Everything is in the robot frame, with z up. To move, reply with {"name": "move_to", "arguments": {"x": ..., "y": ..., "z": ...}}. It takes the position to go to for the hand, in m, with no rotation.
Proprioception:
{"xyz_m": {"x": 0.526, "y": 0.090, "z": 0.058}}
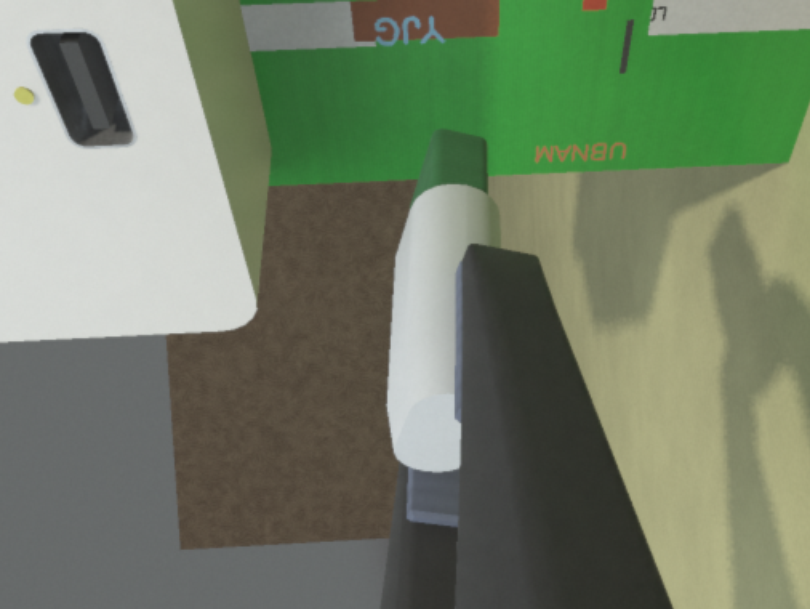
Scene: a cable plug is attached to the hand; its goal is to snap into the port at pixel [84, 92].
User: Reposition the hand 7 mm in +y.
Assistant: {"name": "move_to", "arguments": {"x": 0.526, "y": 0.097, "z": 0.058}}
